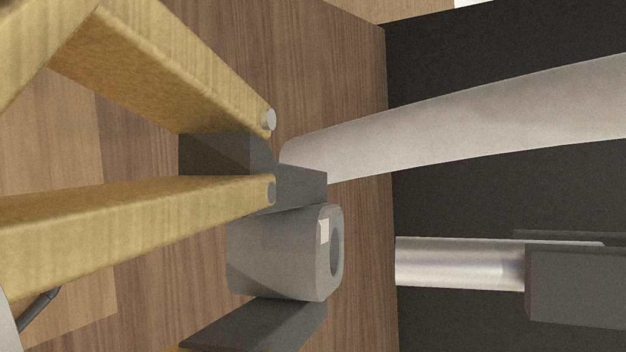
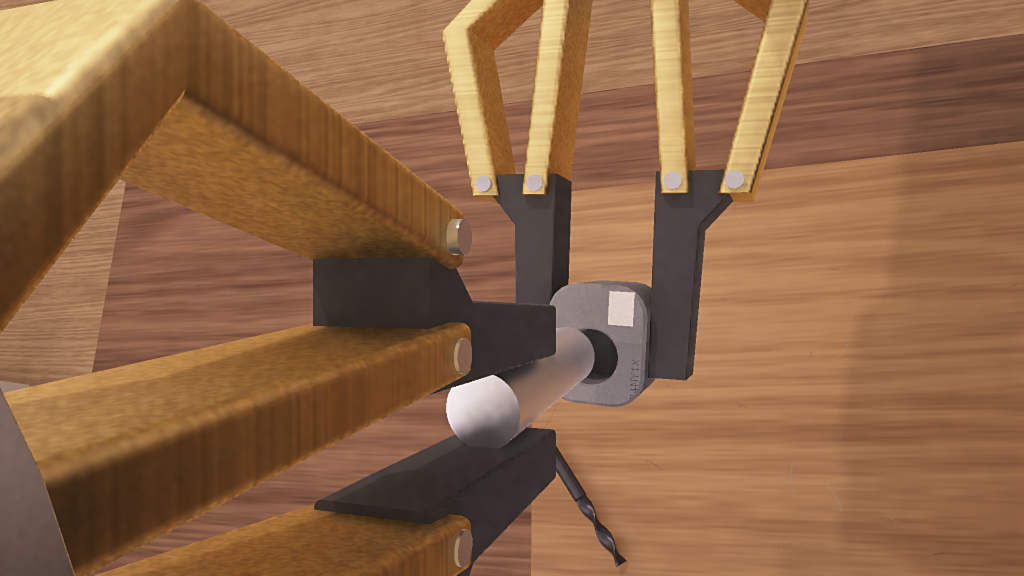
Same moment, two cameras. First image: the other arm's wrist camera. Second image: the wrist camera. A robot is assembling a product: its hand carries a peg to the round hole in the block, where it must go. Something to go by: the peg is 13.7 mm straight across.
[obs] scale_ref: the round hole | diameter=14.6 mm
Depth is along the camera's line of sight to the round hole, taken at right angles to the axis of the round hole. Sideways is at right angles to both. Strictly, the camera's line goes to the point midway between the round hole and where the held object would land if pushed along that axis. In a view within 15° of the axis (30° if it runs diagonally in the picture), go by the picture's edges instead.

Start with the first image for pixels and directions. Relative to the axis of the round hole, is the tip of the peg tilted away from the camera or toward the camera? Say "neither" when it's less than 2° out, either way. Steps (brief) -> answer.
Tip at (395, 260)
30 mm back along its center line: (508, 264)
If it were straight, that would be at (509, 266)
The difference has a component of 1.0 px away from the camera
At about 0.54 px/mm, that's 1.0 / 0.54 = 1.9 mm
Its tail end leans asin(1.9 / 30) = 4° that way, so its tip points toward the camera
So: Toward

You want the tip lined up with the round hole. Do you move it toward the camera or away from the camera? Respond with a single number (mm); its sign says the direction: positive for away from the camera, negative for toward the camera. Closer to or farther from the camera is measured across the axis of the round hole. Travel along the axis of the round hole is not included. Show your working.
The first image: tip at (395, 260), round hole at (335, 251)
The second image: tip at (566, 355), round hole at (589, 357)
Let g be the gap along the axis, d the offset away from the first image's camera, and s the offset downward in the first image
s ≈ 1.6 mm
In the first image it looks 17.2 mm out along the axis: 0.97 g + 0.22 d = 17.2
In the second image it looks -2.8 mm across the axis (down is positive): 0.77 d - 0.64 s = -2.8
Solving: g = 18.3 mm, d = -2.3 mm
So: 2.3

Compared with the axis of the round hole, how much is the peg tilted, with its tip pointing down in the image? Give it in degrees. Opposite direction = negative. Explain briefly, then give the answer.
Tip at (395, 260)
30 mm back along its center line: (508, 264)
If it were straight, that would be at (509, 266)
The difference has a component of 1.6 px up in the image
At about 3.79 px/mm, that's 1.6 / 3.79 = 0.4 mm
Its tail end leans asin(0.4 / 30) = 1° that way, so its tip points down in the image
So: 1

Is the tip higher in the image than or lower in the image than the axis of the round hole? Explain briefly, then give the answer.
Tip at (395, 260), round hole at (335, 251)
Gap along the axis ≈ 18.2 mm
Pushed straight in, it lands at (333, 257)
Its miss has a component of 5.5 px down in the image
Scale that way ≈ 3.39 px/mm
Offset = 5.5 / 3.39 = 1.6 mm
So: Lower

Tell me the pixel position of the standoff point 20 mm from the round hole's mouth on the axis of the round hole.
(403, 255)

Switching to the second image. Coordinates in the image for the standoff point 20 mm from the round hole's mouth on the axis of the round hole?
(568, 367)

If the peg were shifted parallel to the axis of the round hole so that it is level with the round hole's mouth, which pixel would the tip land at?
(585, 346)

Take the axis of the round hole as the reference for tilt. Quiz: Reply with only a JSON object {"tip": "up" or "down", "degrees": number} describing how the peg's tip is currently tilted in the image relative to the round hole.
{"tip": "up", "degrees": 3}
